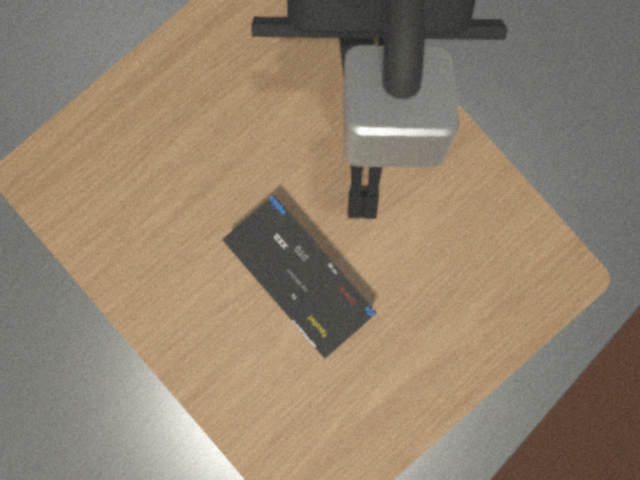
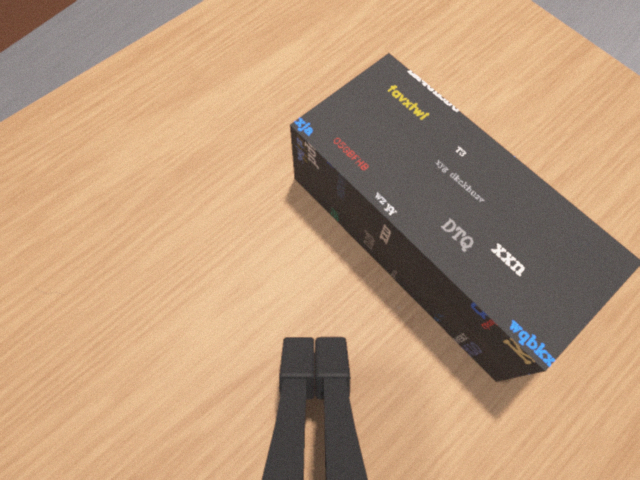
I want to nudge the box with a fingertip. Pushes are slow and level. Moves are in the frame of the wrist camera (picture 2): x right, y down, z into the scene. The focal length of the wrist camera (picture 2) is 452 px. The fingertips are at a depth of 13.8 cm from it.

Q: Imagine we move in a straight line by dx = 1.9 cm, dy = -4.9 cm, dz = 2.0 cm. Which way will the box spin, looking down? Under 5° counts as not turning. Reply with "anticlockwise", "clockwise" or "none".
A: clockwise

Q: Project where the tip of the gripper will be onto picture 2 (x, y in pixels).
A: (369, 192)

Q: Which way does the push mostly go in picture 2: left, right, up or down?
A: up

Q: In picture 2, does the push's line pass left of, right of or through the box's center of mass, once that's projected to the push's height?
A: Left of it
